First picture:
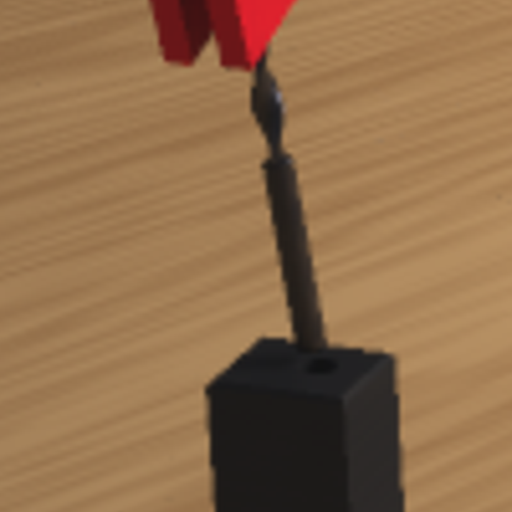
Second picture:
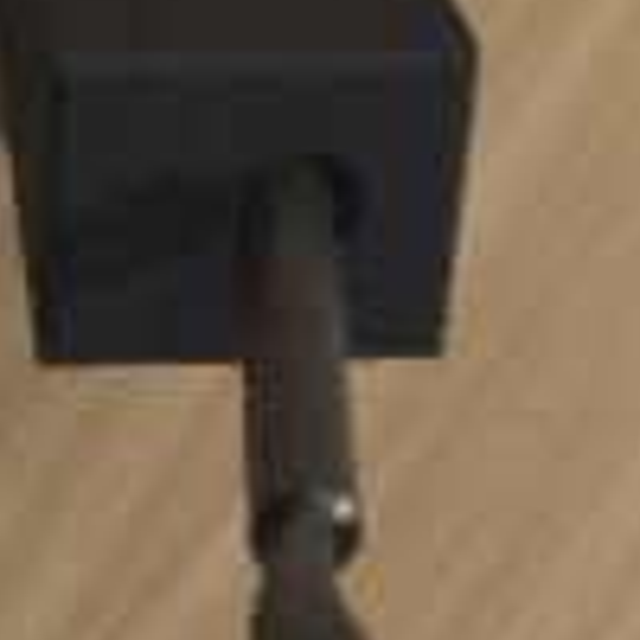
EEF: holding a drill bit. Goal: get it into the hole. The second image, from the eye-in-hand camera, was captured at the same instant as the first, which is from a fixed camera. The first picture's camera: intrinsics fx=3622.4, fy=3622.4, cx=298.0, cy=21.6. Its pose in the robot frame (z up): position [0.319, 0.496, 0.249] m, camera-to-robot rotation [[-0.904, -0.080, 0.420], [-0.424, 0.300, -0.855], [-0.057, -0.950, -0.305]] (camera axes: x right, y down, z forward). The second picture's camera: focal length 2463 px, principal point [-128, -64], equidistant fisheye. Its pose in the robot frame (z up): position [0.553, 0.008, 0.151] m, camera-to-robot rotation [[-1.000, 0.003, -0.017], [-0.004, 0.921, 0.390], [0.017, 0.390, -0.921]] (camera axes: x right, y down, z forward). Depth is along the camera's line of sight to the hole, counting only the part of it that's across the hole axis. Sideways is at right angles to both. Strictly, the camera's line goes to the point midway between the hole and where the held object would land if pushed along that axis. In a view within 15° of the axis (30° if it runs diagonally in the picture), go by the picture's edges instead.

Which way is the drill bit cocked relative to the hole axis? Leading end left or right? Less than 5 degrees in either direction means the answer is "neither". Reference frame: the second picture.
Right
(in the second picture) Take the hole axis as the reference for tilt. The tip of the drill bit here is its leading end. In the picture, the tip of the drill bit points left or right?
right
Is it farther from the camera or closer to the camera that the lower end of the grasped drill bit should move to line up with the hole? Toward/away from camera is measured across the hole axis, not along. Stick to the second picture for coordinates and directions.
Farther
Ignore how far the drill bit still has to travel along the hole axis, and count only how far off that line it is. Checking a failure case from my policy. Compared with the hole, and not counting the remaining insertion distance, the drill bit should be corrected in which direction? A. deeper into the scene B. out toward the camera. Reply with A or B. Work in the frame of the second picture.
A
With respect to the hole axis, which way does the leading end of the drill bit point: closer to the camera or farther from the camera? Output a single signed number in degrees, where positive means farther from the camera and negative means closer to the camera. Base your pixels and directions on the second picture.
3
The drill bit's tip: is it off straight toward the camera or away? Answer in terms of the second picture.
Away, by 3°.
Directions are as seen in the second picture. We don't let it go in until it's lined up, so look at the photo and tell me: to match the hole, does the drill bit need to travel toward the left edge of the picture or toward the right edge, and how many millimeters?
Toward the right edge, 0.8 mm
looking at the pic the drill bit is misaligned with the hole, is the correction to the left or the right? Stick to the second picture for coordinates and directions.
to the right
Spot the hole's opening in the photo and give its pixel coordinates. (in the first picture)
[317, 366]
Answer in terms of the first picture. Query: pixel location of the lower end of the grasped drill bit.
[311, 348]
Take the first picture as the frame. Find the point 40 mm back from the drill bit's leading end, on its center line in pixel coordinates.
[263, 82]
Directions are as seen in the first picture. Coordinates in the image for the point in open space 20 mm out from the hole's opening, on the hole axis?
[309, 235]
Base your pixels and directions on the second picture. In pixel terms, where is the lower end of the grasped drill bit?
[282, 195]
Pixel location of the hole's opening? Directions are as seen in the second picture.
[303, 208]
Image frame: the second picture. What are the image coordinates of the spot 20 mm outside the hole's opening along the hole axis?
[380, 432]
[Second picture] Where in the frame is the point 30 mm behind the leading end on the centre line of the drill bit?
[306, 562]
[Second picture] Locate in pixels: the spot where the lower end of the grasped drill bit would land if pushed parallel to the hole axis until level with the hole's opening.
[276, 178]
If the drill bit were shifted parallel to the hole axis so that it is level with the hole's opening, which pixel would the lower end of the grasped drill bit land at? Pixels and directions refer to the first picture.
[312, 360]
